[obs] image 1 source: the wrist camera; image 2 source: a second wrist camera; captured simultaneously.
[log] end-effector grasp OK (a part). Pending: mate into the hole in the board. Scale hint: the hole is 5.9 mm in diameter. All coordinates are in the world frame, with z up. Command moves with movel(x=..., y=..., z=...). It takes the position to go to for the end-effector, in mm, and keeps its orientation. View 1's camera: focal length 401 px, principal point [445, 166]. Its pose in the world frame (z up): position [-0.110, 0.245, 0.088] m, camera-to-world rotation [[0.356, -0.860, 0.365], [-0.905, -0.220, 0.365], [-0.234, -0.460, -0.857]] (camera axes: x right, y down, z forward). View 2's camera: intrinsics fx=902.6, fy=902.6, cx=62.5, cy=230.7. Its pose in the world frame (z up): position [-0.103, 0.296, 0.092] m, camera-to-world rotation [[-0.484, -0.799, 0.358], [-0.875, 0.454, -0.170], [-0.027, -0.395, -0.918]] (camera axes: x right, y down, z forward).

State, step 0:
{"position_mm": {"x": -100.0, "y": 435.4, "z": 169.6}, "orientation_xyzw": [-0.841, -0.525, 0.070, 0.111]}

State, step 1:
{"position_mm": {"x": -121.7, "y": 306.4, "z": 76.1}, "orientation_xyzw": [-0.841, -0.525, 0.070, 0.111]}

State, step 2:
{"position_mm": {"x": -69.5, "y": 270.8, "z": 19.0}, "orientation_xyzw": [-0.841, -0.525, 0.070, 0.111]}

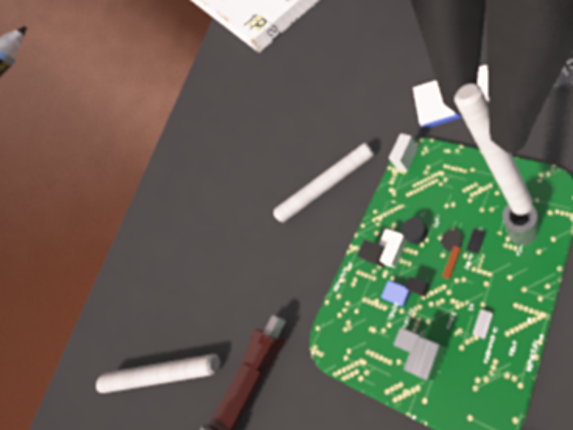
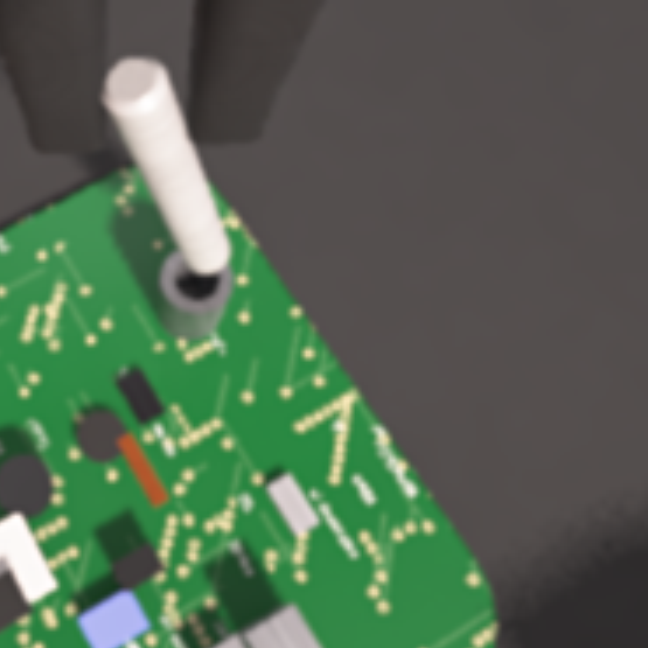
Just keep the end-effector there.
movel(x=-69.5, y=270.8, z=19.0)
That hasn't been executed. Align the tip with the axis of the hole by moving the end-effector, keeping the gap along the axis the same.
movel(x=-70.1, y=271.9, z=19.0)
